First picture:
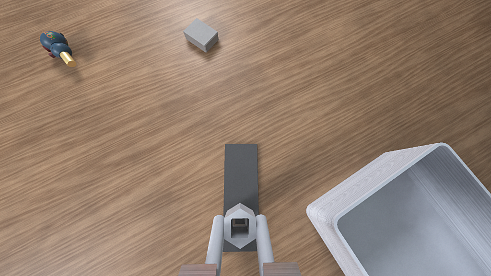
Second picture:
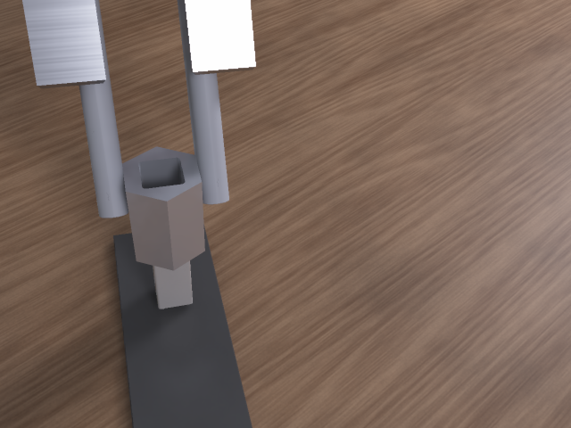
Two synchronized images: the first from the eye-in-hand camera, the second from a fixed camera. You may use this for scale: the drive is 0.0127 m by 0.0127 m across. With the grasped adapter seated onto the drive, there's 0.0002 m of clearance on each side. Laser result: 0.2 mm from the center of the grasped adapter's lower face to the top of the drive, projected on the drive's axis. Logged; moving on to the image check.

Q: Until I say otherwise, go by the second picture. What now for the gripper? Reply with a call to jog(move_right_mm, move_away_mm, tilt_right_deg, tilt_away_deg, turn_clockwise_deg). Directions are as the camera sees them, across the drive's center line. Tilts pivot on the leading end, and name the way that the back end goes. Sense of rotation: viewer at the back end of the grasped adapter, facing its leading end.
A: jog(0.0, -0.1, 0, 0, 0)
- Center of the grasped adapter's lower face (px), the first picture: (240, 218)
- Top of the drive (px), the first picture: (240, 218)
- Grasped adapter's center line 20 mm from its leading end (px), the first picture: (240, 224)
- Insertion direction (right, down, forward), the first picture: [-0.03, 0.23, 0.97]
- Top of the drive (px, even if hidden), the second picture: (168, 243)
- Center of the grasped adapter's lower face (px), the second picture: (168, 242)
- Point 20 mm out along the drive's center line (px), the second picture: (164, 200)
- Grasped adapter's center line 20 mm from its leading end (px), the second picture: (164, 200)
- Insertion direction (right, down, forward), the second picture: [-0.05, 0.72, 0.69]
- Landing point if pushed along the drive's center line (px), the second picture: (168, 242)
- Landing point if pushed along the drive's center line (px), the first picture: (240, 218)
